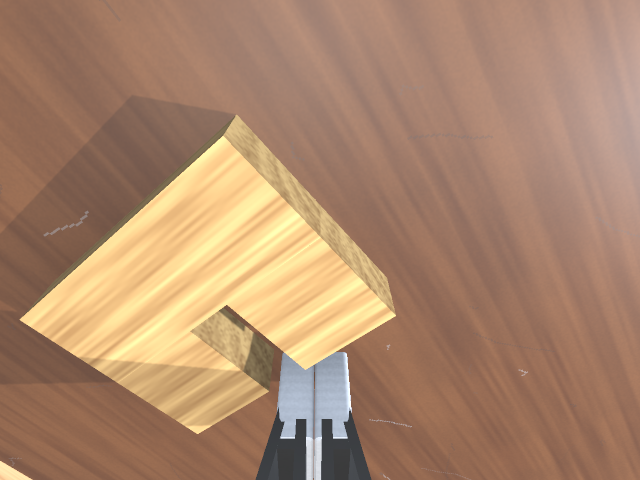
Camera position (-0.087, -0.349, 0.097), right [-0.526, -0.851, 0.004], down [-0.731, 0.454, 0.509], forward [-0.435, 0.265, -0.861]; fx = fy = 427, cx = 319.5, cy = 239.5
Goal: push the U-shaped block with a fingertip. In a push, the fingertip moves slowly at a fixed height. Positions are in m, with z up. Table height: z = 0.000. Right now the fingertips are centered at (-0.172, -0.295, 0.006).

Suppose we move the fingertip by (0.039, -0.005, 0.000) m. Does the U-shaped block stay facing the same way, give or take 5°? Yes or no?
No
